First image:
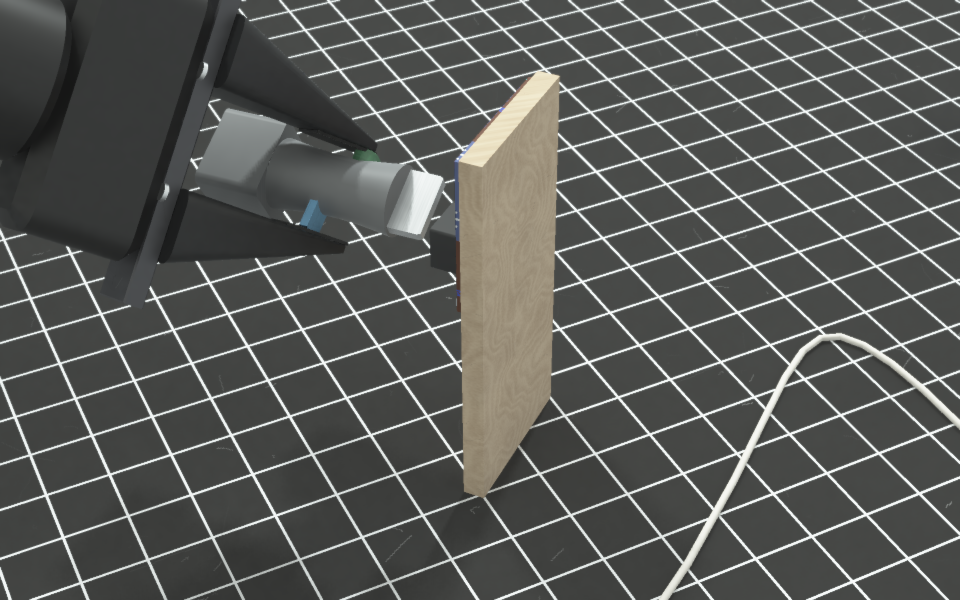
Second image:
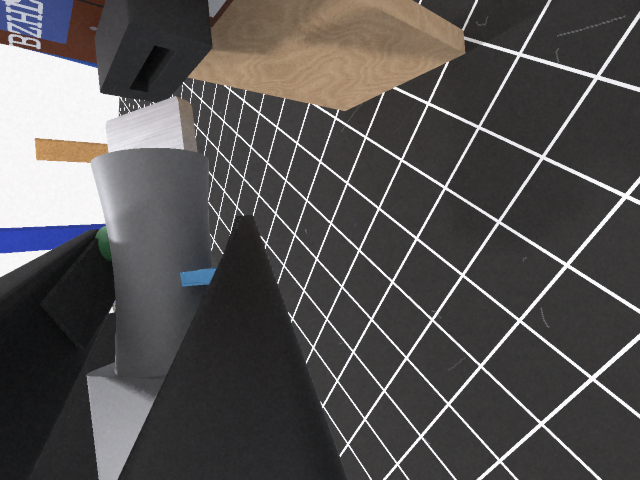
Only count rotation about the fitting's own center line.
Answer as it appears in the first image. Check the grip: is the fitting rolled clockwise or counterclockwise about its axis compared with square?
clockwise
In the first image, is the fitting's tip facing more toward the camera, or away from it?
toward
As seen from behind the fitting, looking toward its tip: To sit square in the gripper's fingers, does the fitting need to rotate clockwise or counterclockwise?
clockwise
